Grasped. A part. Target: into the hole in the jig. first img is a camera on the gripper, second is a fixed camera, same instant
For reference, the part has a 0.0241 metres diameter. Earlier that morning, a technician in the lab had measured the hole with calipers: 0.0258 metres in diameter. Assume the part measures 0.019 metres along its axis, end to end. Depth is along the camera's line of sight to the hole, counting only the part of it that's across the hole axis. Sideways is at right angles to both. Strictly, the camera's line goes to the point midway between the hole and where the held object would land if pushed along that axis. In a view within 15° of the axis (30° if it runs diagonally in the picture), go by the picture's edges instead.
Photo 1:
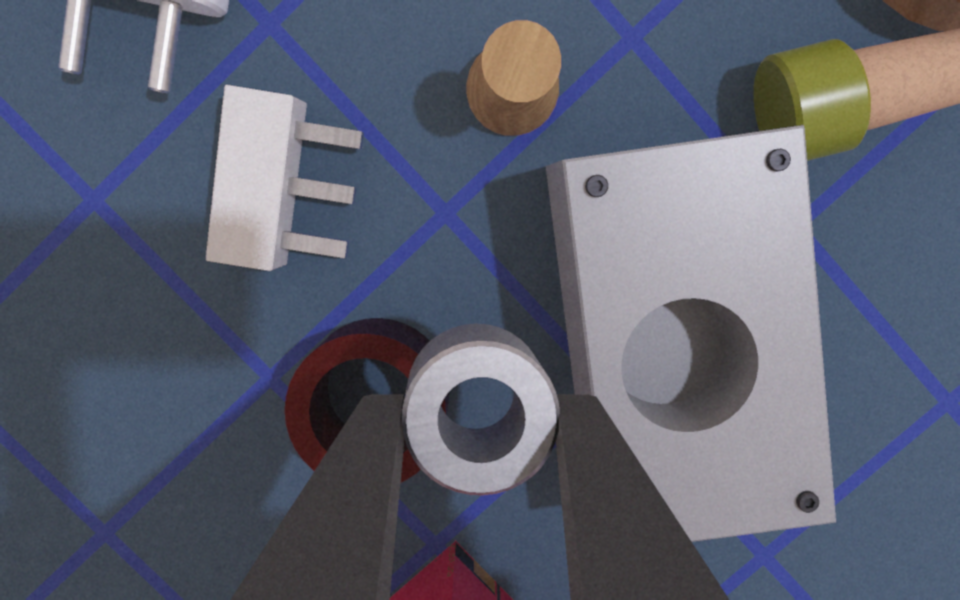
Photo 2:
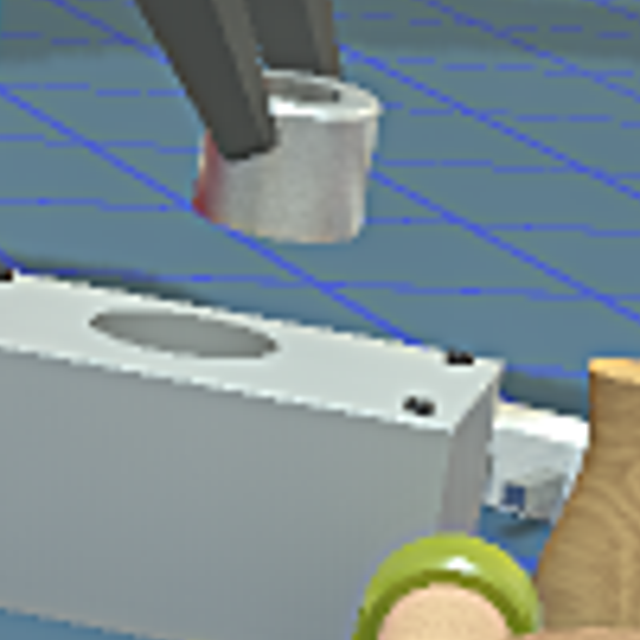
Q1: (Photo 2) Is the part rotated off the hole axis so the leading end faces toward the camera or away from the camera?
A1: Away
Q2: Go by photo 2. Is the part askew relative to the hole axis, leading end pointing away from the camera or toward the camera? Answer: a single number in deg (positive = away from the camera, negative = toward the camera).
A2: 3
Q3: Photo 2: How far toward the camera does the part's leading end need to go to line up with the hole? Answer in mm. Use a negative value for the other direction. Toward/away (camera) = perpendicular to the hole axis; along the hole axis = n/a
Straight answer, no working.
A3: 38.9
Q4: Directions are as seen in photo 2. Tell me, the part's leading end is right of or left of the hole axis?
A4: Right
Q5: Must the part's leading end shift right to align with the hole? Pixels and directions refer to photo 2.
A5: No
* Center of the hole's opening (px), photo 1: [689, 365]
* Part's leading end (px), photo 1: [475, 391]
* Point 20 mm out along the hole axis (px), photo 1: [723, 393]
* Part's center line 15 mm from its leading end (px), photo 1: [480, 413]
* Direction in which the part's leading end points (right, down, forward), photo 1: [-0.05, -0.11, 0.99]
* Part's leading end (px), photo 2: [276, 217]
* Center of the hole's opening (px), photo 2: [184, 333]
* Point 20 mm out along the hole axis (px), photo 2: [204, 190]
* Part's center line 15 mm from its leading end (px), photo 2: [292, 116]
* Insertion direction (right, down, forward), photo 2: [-0.12, 0.96, 0.24]
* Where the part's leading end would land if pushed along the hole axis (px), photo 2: [265, 285]
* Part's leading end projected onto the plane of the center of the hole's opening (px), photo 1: [476, 377]
